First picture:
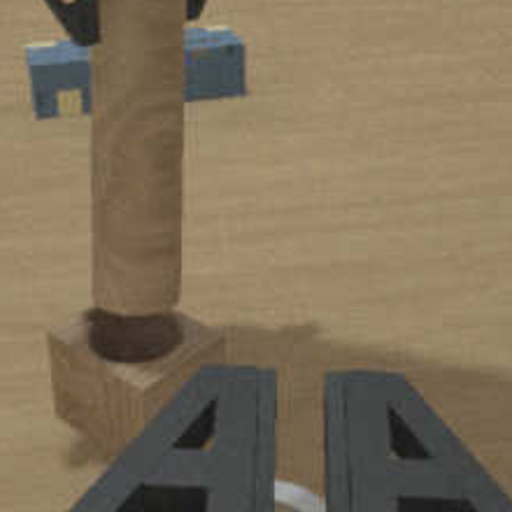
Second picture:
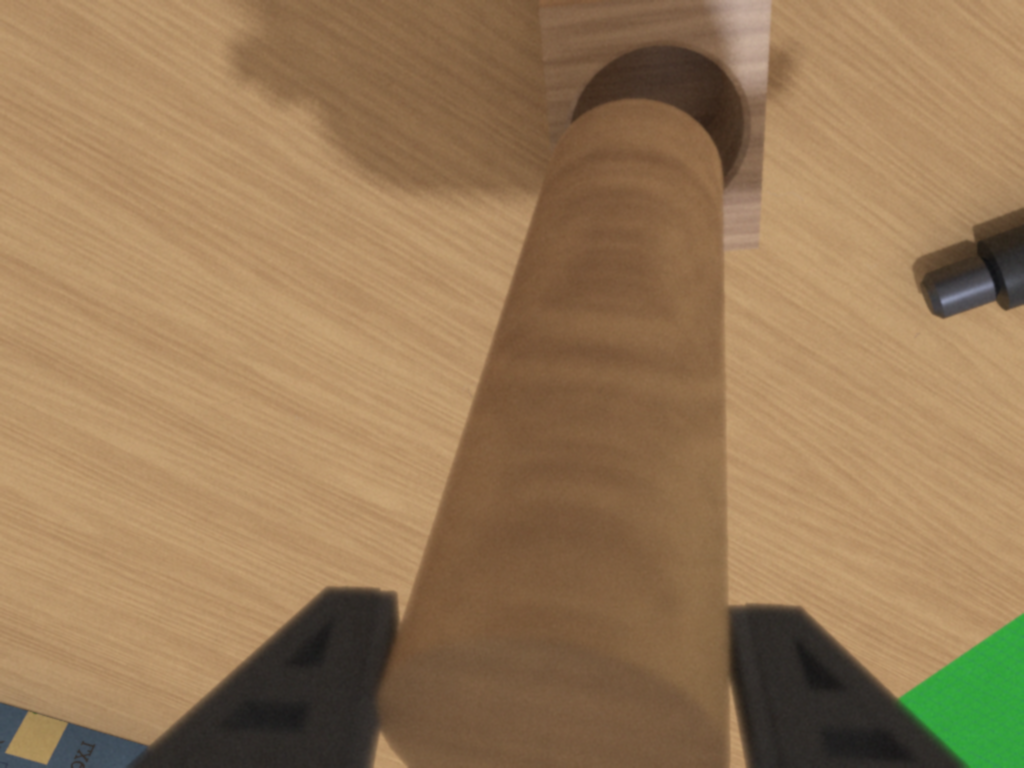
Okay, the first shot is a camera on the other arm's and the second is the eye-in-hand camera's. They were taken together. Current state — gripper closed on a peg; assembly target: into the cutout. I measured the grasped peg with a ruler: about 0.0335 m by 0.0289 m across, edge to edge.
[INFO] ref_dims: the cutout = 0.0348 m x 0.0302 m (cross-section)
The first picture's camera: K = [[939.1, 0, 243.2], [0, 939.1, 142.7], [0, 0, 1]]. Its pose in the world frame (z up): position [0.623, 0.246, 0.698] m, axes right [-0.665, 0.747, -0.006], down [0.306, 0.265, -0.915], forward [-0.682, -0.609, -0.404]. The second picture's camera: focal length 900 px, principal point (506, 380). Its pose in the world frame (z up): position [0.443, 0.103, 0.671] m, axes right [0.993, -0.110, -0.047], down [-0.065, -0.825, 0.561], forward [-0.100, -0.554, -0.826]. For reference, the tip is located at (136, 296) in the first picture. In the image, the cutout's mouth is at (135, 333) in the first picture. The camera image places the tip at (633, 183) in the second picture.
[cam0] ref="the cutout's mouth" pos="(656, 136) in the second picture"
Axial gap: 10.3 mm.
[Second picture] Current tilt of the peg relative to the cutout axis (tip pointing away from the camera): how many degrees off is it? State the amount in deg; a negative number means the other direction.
-3
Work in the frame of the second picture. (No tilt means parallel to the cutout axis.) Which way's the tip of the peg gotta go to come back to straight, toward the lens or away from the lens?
Away
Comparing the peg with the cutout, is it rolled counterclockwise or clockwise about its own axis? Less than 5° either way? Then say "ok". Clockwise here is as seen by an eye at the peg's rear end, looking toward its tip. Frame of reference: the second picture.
clockwise
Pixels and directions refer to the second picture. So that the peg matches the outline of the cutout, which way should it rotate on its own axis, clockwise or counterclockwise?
counterclockwise
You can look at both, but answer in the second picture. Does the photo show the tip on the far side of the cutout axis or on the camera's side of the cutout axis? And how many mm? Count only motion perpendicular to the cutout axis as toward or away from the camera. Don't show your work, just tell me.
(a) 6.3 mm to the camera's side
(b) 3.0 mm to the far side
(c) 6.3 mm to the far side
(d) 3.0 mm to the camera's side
b
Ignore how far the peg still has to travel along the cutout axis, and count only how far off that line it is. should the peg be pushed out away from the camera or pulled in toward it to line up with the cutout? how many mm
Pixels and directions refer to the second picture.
pulled in toward the camera, 3.0 mm
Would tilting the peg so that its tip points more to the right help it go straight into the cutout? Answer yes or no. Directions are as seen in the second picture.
no
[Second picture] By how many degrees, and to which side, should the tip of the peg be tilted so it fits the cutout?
9° to the left
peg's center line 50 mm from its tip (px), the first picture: (137, 149)
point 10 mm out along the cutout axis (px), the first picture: (134, 307)
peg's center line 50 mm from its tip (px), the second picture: (605, 365)
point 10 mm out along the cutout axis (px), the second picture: (662, 157)
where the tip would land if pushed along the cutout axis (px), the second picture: (629, 160)
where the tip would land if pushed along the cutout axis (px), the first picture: (138, 322)
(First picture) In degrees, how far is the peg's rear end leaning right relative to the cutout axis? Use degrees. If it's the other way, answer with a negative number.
3
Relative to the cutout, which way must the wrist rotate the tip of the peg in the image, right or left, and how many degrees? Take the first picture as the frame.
Right, 3 degrees
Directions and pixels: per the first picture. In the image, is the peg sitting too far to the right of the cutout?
Yes
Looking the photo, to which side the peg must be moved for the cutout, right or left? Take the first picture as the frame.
Left
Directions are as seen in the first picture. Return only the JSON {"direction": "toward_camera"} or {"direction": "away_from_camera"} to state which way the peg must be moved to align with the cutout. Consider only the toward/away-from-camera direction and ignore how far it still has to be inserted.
{"direction": "toward_camera"}
